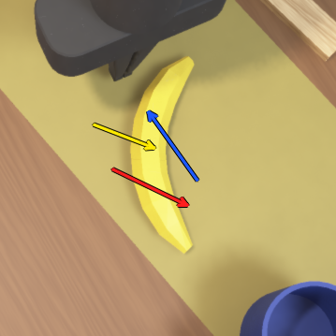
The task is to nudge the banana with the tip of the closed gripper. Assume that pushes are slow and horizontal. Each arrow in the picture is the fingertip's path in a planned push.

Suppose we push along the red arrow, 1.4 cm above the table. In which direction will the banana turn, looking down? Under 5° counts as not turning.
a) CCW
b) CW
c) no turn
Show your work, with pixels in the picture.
The push goes from (113, 169) to (186, 205).
In the picture, it goes mostly right.
The center of mass is at (157, 149).
The push's line passes below the center of mass.
Pushing right, below the center of mass, turns it counterclockwise.
Answer: a
